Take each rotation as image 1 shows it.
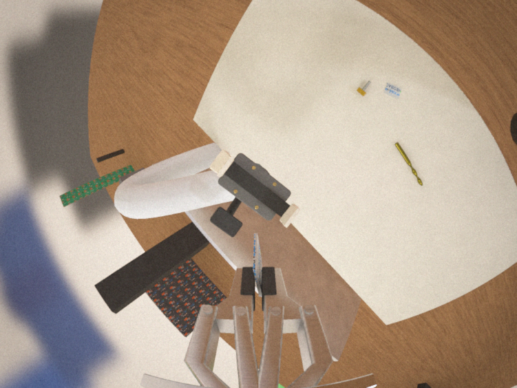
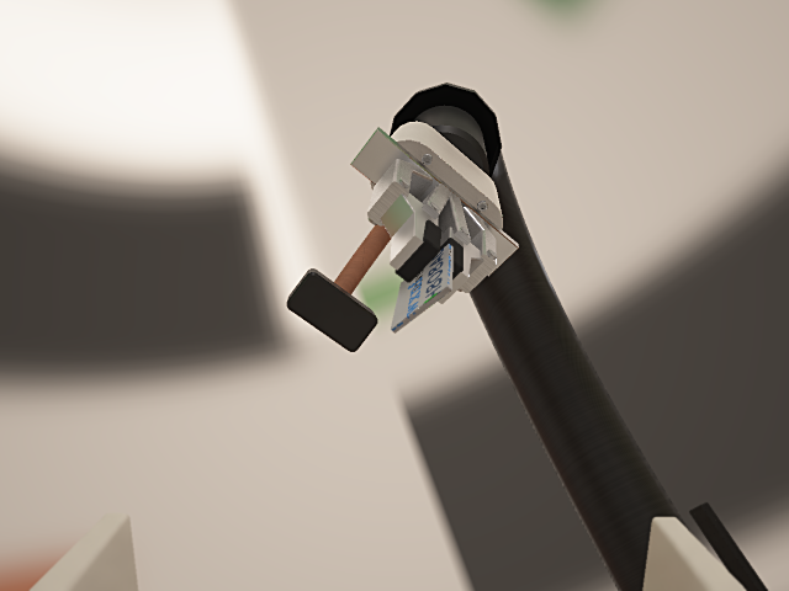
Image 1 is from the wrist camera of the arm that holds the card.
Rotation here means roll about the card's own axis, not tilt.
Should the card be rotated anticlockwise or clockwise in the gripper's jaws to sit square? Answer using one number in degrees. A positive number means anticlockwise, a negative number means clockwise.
-7.2
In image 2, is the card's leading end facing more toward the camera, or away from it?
toward
